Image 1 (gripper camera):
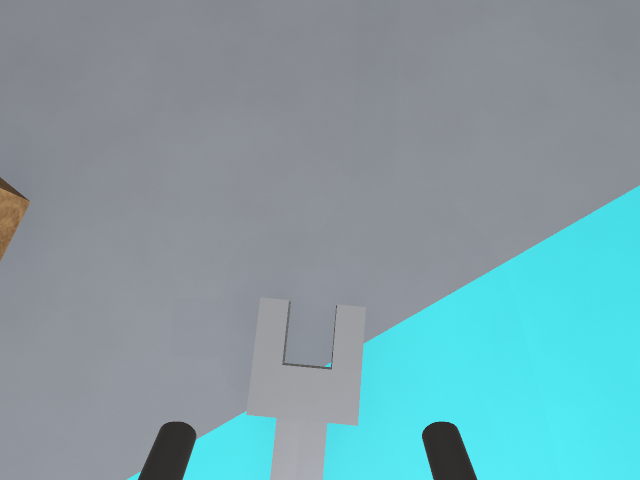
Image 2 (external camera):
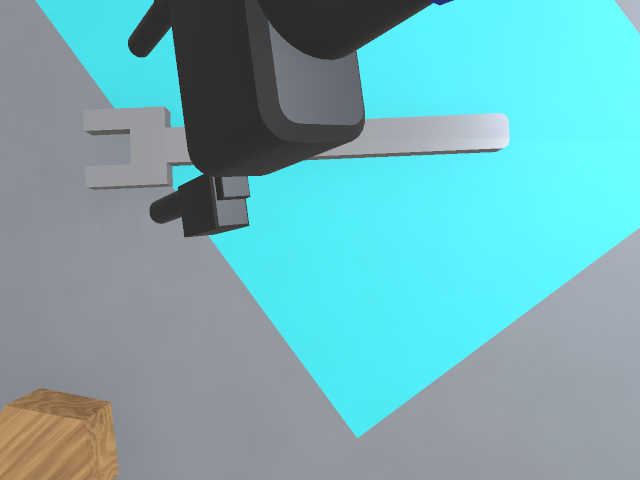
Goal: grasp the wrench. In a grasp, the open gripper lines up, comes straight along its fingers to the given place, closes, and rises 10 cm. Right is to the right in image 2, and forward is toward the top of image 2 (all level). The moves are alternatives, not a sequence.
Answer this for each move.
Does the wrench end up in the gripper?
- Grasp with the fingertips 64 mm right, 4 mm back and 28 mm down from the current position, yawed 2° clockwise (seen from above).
Yes
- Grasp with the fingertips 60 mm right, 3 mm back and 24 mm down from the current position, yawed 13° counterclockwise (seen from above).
No
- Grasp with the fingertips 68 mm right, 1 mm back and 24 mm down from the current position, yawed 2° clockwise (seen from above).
No
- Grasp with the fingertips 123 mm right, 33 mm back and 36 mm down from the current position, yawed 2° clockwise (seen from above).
No
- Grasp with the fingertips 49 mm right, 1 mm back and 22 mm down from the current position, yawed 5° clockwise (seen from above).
No
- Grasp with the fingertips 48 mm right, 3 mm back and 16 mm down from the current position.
No
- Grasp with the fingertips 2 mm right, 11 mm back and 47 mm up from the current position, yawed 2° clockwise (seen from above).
No
